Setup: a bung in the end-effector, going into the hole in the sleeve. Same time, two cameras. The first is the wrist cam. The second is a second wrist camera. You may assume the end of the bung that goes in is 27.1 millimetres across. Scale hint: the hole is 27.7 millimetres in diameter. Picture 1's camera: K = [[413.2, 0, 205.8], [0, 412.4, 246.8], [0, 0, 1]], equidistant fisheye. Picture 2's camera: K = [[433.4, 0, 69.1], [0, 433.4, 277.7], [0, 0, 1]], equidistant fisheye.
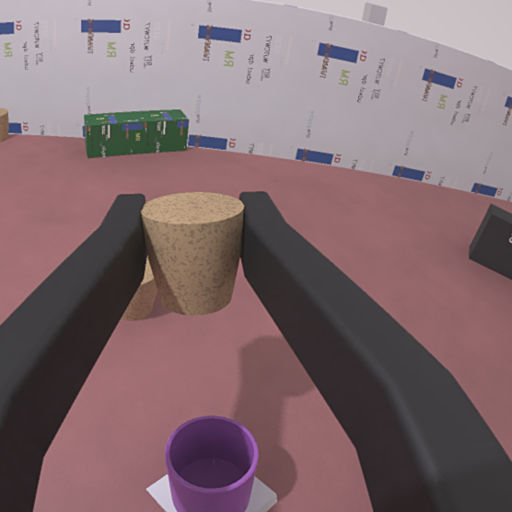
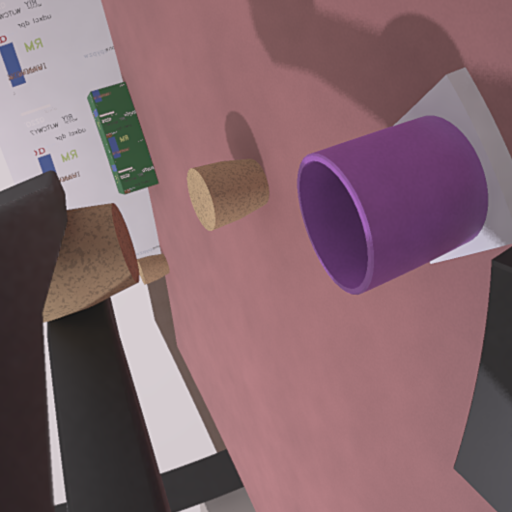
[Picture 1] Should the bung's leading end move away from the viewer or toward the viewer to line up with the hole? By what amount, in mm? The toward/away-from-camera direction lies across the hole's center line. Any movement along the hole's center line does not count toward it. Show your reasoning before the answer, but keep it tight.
Picture 1: leading end at x=196, y=296, hole at x=211, y=451
Picture 2: leading end at x=126, y=242, hole at x=331, y=225
Let g be the gap along the axis, d the offset away from picture 1's camera, and s the offset to the right in picture 1
s ≈ -4.6 mm
In picture 1 it looks 46.6 mm out along the axis: 0.5 g + 0.86 d + 0.03 s = 46.6
In picture 2 it looks 49.6 mm out along the axis: 0.91 g + 0.33 d - 0.26 s = 49.6
Solving: g = 42.4 mm, d = 29.7 mm
So: 29.7 mm toward
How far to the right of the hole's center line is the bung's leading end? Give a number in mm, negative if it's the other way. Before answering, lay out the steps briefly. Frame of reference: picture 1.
Leading end at x=196, y=296, hole at x=211, y=451
Gap along the axis ≈ 42.6 mm
Pushed straight in, it lands at x=198, y=384
Its miss has a component of 13.2 px to the left
Scale that way ≈ 2.87 px/mm
Offset = 13.2 / 2.87 = 4.6 mm
So: -4.6
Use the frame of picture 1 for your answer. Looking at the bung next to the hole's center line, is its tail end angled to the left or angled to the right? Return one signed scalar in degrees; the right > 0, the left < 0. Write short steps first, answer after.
Leading end at x=196, y=296
20 mm back along its center line: x=193, y=235
If it were straight, that would be at x=195, y=240
The difference has a component of 1.8 px to the left
At about 3.53 px/mm, that's 1.8 / 3.53 = 0.5 mm
Its tail end leans asin(0.5 / 20) = 1° that way, so its leading end points to the right
So: -1
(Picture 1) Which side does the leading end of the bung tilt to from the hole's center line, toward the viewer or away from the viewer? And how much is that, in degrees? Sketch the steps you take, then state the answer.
Leading end at x=196, y=296
20 mm back along its center line: x=193, y=235
If it were straight, that would be at x=195, y=240
The difference has a component of 4.9 px away from the viewer
At about 1.77 px/mm, that's 4.9 / 1.77 = 2.8 mm
Its tail end leans asin(2.8 / 20) = 8° that way, so its leading end points toward the viewer
So: 8° toward
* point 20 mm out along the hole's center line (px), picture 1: x=212, y=418
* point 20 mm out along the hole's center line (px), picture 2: x=247, y=257
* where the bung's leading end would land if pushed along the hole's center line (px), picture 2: x=274, y=188
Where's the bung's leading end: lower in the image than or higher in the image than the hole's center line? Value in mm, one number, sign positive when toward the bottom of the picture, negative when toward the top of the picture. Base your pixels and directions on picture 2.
-12.5
